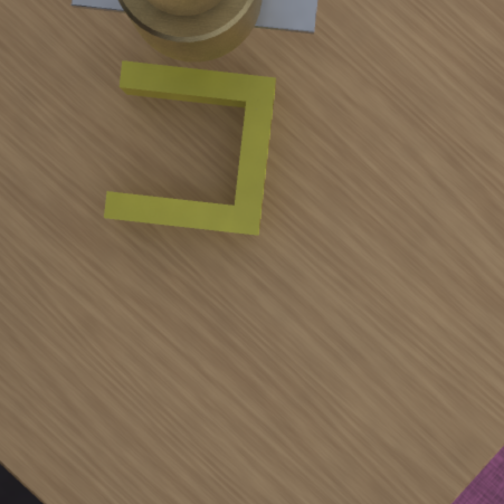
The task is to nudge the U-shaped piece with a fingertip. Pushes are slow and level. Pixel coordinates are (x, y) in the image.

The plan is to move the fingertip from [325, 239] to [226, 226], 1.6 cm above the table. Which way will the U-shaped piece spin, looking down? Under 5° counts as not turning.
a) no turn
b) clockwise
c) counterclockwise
b
